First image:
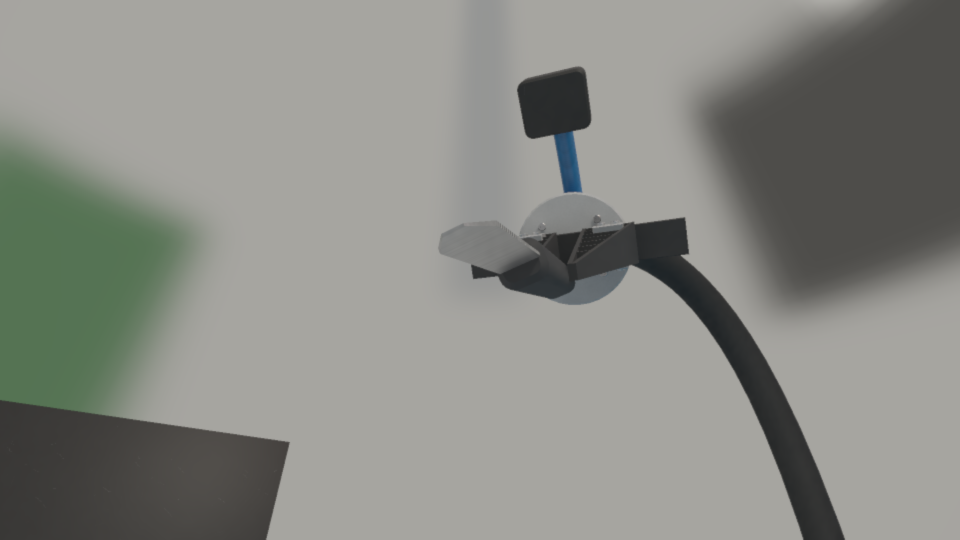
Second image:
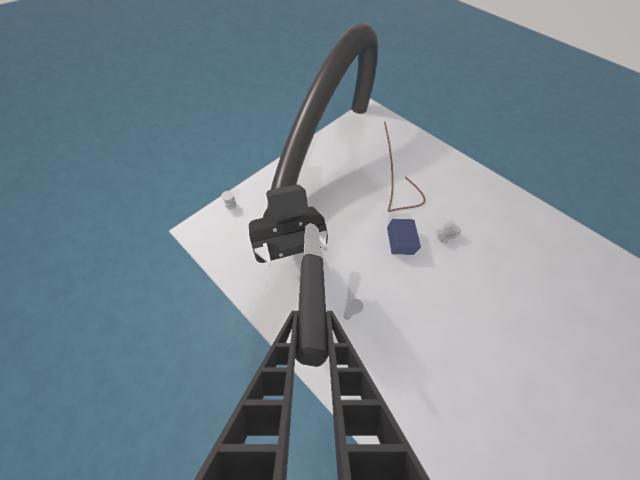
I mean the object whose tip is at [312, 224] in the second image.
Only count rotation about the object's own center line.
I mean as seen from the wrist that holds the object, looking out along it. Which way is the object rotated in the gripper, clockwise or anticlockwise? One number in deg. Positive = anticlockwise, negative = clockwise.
-17
